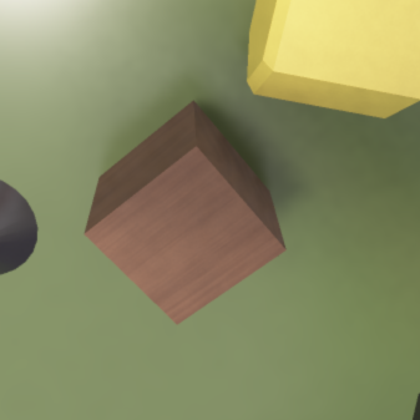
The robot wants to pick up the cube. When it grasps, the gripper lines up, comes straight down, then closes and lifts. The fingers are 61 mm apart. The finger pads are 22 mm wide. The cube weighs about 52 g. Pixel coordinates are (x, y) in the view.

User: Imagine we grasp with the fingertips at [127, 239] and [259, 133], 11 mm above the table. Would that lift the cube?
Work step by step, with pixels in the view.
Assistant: Way in: clear.
The fingers overlap it by 33 mm from their tips.
Width at the pads: 43 mm
Once gripped, the pads press on it head-on.
Weight: about 52 g
Center of mass: [185, 210], 1 mm horizontally from the middle of where it's gripped
The pads can hold that.
Answer: Yes
